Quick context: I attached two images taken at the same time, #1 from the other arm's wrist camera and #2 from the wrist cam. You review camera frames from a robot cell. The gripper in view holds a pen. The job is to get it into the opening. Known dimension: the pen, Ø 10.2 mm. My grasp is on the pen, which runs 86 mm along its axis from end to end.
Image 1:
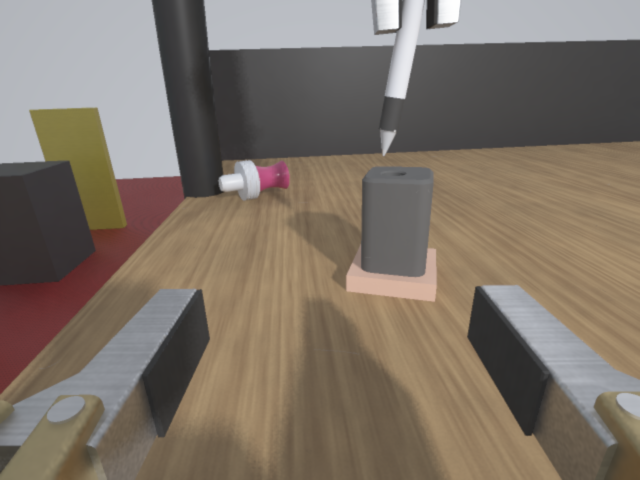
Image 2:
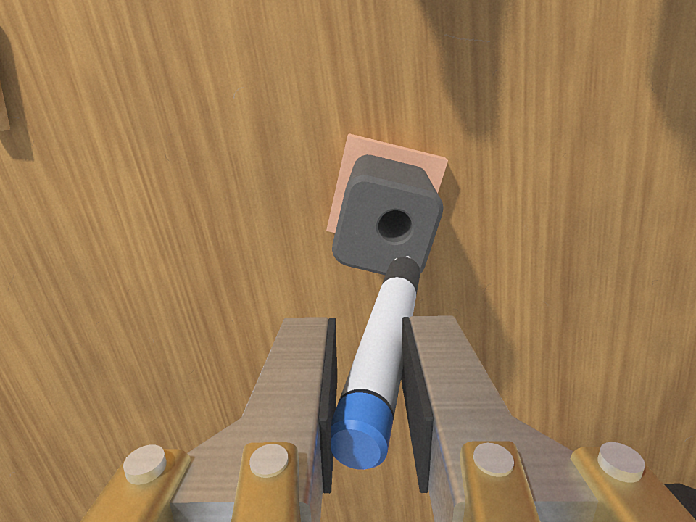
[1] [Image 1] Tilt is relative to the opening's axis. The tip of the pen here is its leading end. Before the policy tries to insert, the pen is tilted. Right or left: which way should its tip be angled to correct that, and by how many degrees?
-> Right, 9 degrees
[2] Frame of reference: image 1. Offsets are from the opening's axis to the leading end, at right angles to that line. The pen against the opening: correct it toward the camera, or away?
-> toward the camera
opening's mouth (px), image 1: (393,173)
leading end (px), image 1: (383,155)
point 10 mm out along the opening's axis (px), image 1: (394,153)
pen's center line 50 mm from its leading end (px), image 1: (403,50)
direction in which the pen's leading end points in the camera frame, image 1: [-0.13, 0.91, 0.39]
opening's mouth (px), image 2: (395,227)
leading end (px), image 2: (408,257)
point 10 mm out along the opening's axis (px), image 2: (396,236)
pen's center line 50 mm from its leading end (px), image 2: (387,332)
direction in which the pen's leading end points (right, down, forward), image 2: [0.23, -0.36, 0.90]
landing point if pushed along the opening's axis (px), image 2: (406,249)
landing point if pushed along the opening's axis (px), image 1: (382,170)
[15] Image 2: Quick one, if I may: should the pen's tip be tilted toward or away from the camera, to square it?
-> Toward
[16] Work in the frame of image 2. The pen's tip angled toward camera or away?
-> away
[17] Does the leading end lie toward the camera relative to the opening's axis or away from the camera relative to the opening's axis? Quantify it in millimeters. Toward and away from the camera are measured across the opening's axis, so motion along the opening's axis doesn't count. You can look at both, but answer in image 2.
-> away, 9 mm
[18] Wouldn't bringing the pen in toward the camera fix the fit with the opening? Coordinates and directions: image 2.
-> Yes
